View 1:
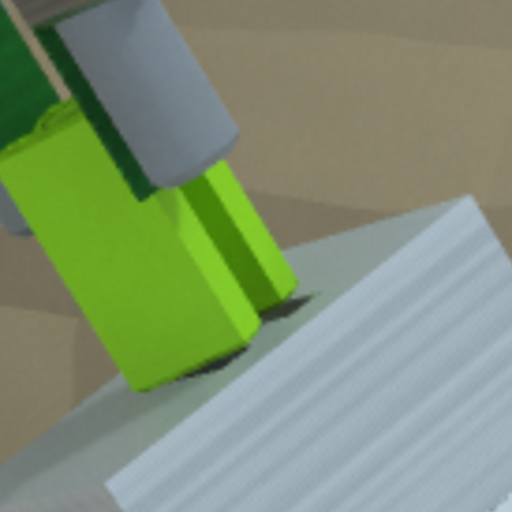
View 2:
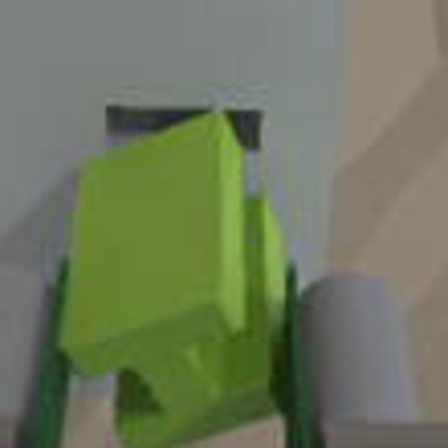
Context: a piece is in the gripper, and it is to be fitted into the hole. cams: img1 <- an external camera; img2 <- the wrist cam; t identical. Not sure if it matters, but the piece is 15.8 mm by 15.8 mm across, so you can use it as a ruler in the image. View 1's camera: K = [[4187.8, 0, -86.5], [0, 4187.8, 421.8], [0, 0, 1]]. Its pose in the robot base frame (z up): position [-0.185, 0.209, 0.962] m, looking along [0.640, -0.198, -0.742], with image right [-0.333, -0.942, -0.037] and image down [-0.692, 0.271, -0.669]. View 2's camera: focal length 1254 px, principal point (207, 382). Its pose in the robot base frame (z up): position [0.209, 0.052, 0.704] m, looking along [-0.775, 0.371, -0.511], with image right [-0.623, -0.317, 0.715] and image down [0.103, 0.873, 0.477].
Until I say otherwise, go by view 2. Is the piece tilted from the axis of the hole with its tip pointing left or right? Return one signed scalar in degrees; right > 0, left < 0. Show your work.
Tip at (182, 191)
30 mm back along its center line: (176, 377)
If it were straight, that would be at (176, 377)
The difference has a component of 0.0 px right
At about 11.25 px/mm, that's 0.0 / 11.25 = 0.0 mm
Its back end leans asin(0.0 / 30) = 0° that way
Answer: 0
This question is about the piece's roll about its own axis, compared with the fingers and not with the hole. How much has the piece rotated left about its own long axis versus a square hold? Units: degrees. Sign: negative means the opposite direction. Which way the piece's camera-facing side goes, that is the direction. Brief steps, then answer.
Across its tip, its midline runs from (122, 214) to (244, 168)
Square in the fingers, that would run from (115, 190) to (249, 193)
So it's rolled about 26° left
Answer: 26
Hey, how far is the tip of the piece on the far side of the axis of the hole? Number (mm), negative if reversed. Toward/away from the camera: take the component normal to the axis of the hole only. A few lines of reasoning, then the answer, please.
View 2: tip at (182, 191), hole at (183, 175)
View 1: tip at (220, 342), hole at (233, 340)
Let g be the gap along the axis, d the offset away from view 2's camera, and s the offset to the right in view 2
s ≈ 0.0 mm
In view 2 it looks 1.7 mm out along the axis: 0.54 g + 0.84 d = 1.7
In view 1 it looks 0.5 mm out along the axis: 0.98 g - 0.09 d - 0.16 s = 0.5
Solving: g = 0.7 mm, d = 1.6 mm
Answer: 1.6
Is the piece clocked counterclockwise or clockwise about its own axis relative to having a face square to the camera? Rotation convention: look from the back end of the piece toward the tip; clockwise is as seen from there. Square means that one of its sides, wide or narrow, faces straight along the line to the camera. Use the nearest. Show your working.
Across its tip, its midline runs from (122, 214) to (244, 168)
Square to the camera, that would run from (115, 189) to (249, 194)
So it's rolled about 27° counterclockwise
Answer: counterclockwise
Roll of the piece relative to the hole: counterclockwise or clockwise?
counterclockwise
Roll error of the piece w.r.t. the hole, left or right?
left
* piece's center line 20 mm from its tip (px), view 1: (125, 189)
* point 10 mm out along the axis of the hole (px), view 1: (186, 264)
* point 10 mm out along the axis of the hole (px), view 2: (181, 229)
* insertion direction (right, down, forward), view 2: [0.00, -0.67, 0.75]
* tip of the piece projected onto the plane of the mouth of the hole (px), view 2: (182, 188)
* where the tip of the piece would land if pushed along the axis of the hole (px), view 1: (223, 348)
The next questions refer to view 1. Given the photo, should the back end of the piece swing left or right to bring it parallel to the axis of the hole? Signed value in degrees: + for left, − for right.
0
